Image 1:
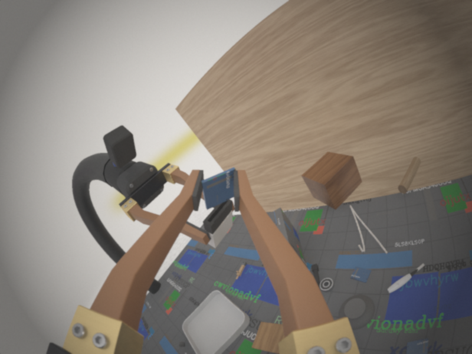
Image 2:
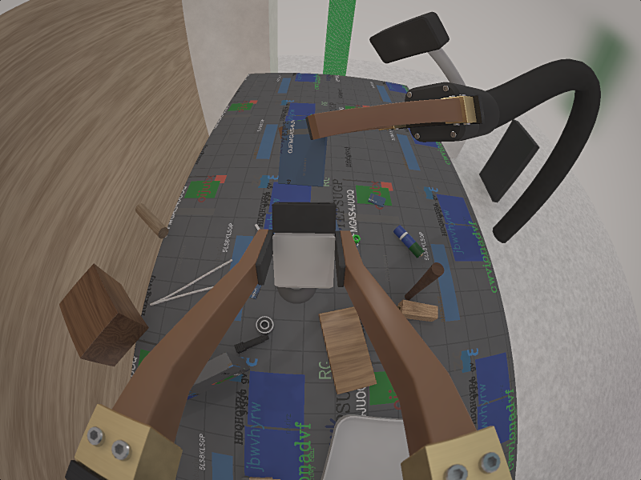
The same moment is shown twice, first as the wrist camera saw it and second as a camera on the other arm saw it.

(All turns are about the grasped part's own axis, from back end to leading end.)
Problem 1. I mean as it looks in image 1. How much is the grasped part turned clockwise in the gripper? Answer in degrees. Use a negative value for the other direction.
-30

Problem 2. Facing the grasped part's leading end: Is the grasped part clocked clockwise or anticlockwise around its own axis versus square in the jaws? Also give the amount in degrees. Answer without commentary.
Clockwise, 30°
